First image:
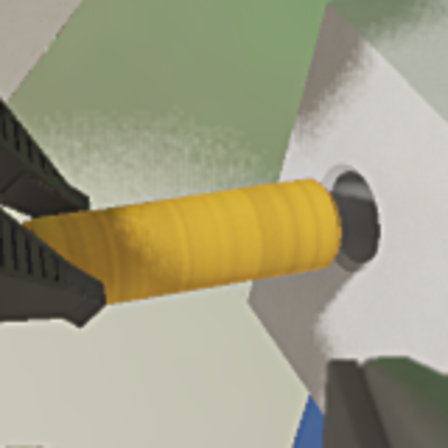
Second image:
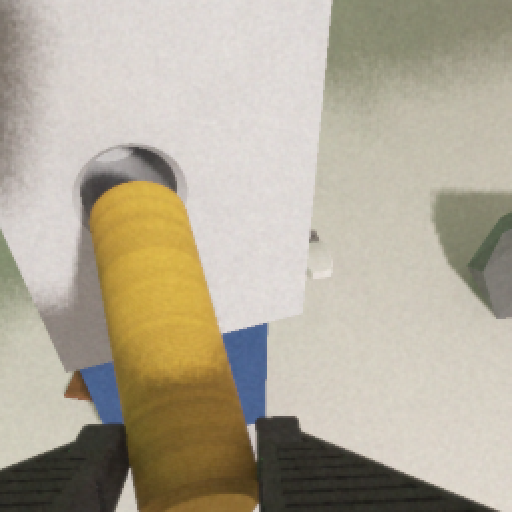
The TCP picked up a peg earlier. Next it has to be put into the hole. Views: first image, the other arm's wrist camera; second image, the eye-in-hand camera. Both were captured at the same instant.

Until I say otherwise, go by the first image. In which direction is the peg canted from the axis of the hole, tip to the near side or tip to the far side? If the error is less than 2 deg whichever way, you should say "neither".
near side

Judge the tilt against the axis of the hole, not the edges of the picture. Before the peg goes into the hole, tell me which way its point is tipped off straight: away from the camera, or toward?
Toward
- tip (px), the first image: (323, 222)
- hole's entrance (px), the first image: (347, 218)
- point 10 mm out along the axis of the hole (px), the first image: (311, 225)
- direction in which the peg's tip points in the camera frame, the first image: [0.95, -0.14, 0.27]
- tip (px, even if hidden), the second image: (138, 216)
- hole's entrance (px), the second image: (131, 198)
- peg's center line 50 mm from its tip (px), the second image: (180, 402)
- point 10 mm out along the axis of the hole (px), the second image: (141, 226)
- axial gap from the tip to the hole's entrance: 6.9 mm
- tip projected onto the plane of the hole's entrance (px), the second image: (131, 197)
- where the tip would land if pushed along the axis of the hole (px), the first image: (348, 217)

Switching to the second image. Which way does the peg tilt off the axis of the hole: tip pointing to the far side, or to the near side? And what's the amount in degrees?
near side, 2.5 deg

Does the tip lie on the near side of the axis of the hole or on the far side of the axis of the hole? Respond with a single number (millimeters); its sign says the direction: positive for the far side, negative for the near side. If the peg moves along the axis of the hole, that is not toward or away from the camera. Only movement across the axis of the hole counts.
-0.3
